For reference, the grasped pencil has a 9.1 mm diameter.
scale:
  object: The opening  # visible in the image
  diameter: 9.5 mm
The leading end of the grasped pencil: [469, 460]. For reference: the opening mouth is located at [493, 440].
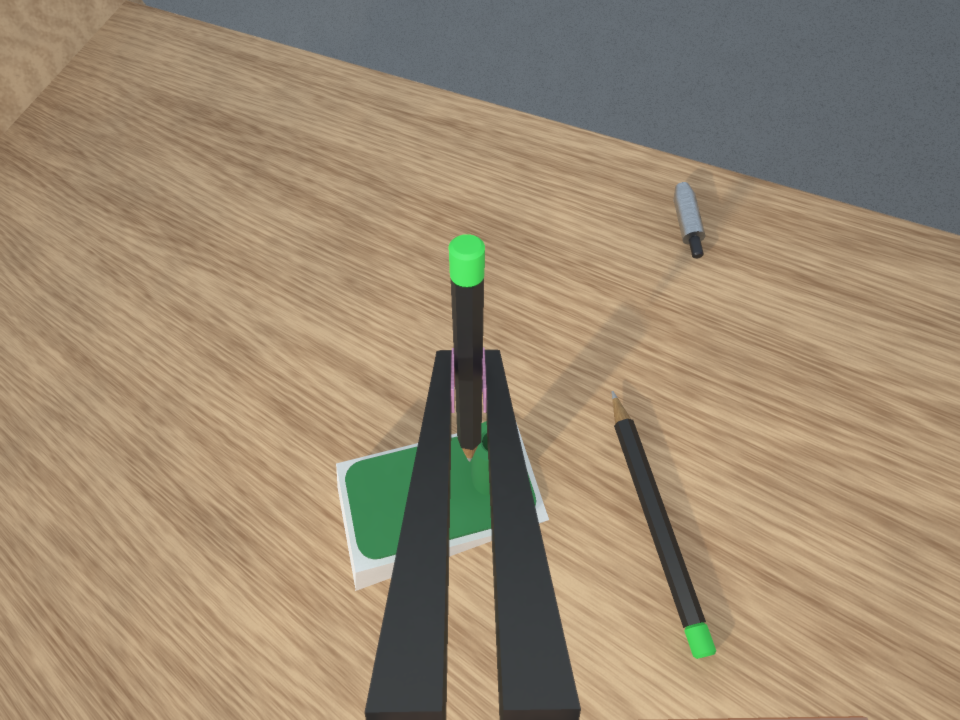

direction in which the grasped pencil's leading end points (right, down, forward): [0.00, 0.58, 0.81]
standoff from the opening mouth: 7 mm
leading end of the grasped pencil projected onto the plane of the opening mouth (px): [469, 467]
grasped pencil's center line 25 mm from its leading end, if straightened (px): [468, 433]
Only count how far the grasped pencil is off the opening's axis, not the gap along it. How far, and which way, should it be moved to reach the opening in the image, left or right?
9 mm right
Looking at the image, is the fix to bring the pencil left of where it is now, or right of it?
The fix is to bring it right.
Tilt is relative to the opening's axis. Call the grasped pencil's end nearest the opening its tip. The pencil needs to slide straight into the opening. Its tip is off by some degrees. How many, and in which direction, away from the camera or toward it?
5 degrees, toward the camera.
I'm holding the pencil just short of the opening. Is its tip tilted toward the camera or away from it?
Toward the camera.
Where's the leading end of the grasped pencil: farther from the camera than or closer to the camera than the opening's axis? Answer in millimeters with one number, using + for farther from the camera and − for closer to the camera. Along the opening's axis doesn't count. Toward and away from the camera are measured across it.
-12
